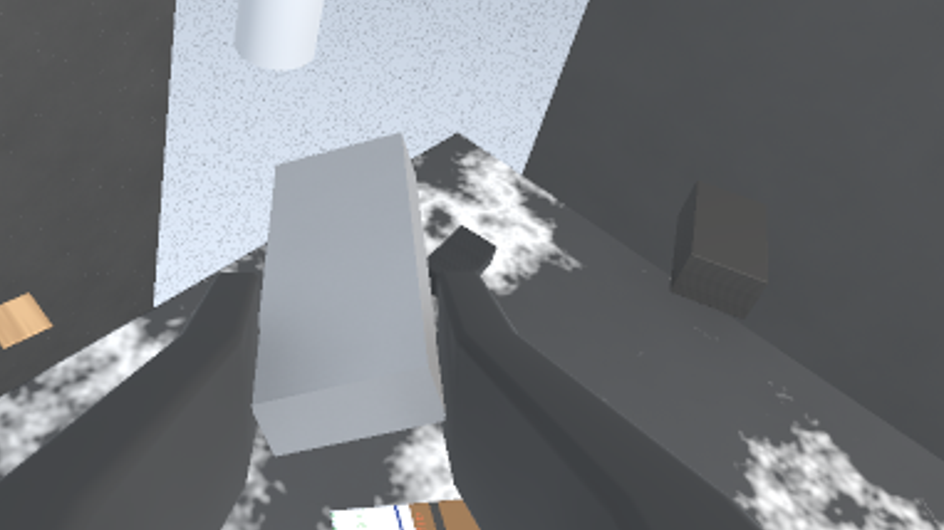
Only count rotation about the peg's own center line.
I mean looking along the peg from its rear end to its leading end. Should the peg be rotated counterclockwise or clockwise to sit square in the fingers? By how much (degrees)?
Clockwise, 17°
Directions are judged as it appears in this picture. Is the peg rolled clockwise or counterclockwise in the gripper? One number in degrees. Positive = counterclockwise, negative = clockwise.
17
